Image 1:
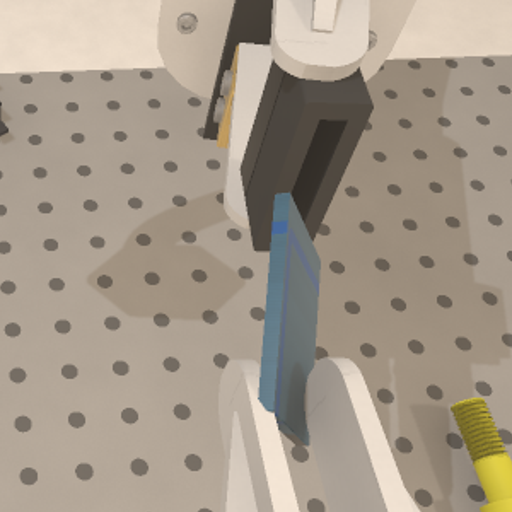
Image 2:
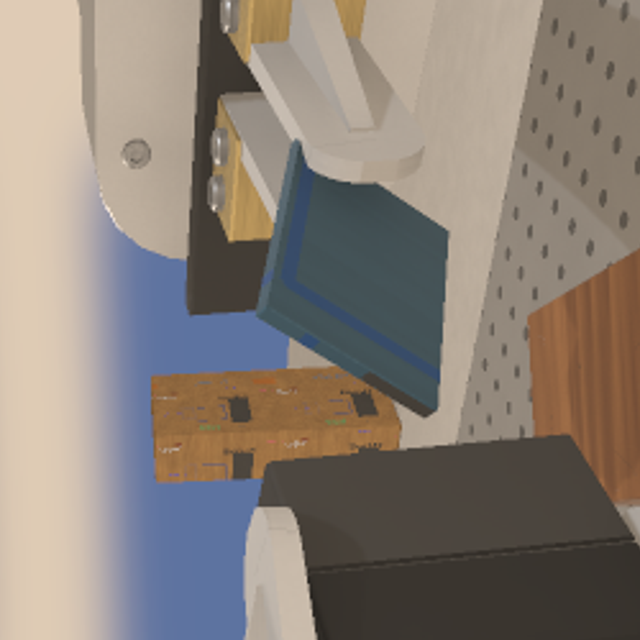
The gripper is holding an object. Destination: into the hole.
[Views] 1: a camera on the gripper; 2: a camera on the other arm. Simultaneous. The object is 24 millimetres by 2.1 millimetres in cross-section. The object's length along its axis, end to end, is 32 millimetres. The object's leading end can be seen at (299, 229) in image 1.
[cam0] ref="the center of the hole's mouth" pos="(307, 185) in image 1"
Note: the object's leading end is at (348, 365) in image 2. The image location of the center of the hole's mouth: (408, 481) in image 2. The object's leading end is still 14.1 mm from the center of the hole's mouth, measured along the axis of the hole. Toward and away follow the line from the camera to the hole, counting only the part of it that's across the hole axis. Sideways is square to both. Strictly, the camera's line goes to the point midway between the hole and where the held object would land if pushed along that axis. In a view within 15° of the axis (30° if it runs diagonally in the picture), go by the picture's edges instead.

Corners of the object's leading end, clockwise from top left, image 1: (274, 193), (290, 191), (321, 260), (307, 260)
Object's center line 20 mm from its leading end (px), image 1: (291, 351)
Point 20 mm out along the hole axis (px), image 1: (328, 272)
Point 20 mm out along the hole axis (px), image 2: (352, 358)
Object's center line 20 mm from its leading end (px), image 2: (363, 248)
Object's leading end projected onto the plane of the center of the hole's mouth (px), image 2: (388, 455)
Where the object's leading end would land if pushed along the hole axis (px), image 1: (286, 170)
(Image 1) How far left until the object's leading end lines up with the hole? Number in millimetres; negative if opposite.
-3
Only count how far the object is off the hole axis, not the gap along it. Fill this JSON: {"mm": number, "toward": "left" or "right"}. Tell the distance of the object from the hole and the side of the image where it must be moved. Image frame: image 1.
{"mm": 3, "toward": "right"}
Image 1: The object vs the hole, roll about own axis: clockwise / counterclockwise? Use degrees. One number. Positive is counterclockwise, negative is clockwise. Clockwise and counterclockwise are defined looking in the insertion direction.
29
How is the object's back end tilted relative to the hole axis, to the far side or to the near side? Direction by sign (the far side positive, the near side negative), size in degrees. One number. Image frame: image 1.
17
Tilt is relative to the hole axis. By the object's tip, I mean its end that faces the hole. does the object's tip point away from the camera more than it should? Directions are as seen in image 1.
no
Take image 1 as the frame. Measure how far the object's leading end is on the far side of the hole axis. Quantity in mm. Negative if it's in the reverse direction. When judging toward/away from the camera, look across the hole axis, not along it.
-5
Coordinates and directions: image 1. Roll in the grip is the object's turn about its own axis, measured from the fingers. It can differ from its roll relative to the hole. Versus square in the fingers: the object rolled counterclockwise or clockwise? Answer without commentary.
Counterclockwise
